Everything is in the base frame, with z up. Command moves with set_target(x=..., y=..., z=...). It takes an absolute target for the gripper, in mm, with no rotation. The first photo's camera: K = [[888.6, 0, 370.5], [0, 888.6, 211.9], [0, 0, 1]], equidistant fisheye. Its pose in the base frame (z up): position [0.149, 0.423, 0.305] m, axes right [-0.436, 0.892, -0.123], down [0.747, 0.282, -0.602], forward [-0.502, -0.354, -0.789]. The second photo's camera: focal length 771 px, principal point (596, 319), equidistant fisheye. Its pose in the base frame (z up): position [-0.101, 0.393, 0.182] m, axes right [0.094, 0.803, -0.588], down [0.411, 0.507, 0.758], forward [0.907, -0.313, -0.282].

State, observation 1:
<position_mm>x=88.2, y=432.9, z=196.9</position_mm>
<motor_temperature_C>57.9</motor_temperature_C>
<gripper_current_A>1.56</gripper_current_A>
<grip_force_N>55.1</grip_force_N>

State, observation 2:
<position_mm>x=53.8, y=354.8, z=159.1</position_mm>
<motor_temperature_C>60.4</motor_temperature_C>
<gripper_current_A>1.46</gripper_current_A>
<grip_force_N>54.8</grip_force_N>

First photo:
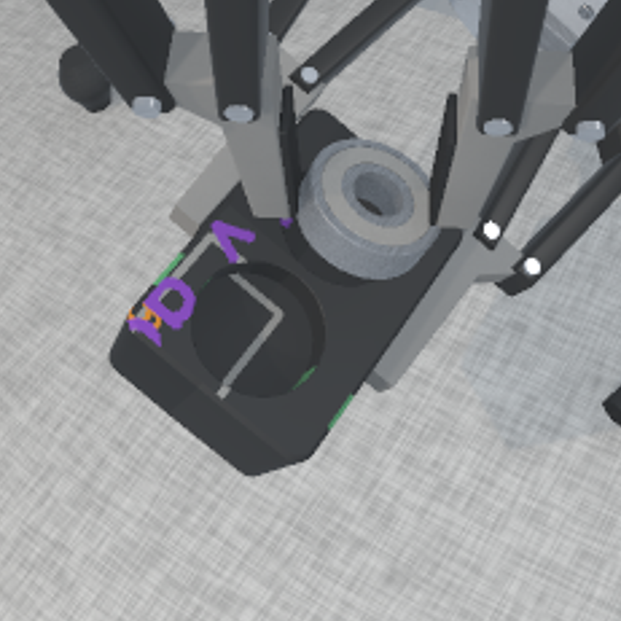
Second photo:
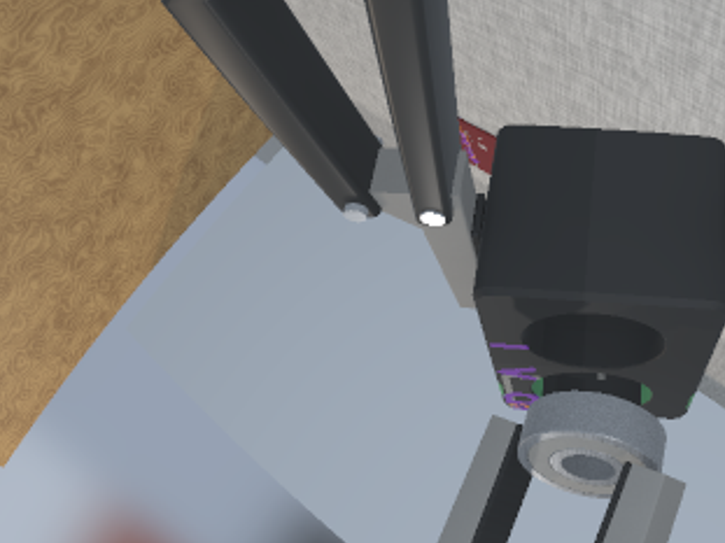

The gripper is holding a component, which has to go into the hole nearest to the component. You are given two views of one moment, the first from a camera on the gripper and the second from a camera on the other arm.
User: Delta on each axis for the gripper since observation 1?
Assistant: x=-34.4, y=-78.1, z=-37.8
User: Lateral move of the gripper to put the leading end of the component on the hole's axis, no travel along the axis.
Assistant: set_target(x=47.6, y=354.1, z=159.6)
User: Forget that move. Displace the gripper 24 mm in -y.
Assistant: set_target(x=53.8, y=330.8, z=159.1)
